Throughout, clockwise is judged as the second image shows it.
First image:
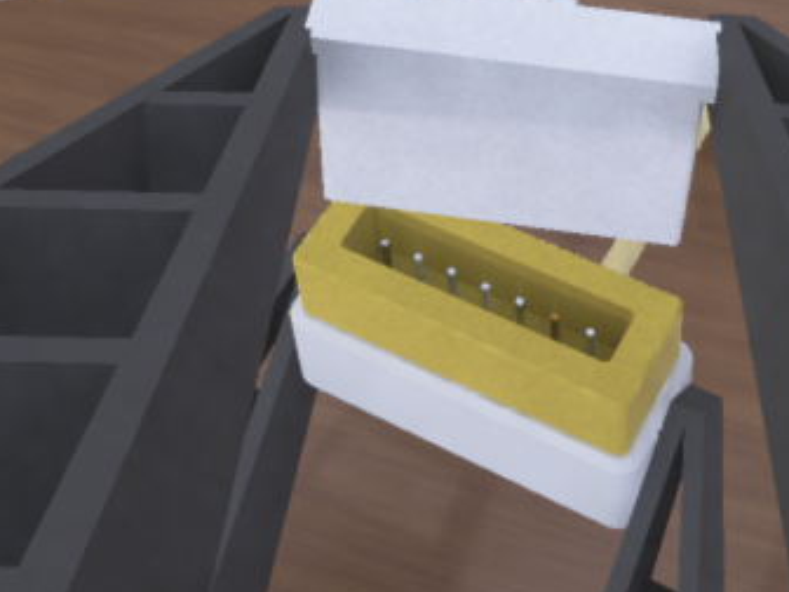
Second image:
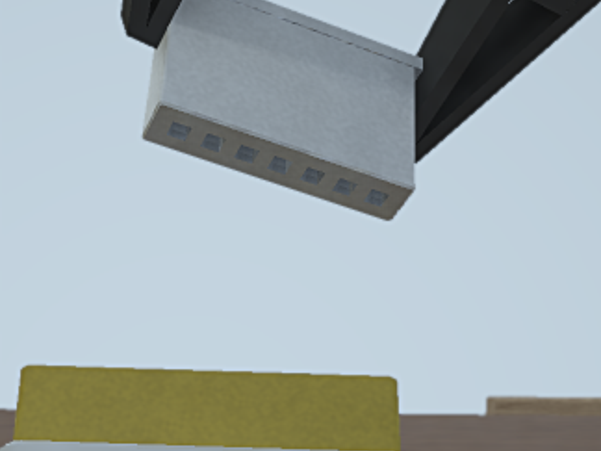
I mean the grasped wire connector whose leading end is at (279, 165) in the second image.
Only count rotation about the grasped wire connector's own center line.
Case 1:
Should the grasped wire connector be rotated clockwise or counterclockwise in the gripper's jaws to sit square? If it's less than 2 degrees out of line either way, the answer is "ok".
clockwise
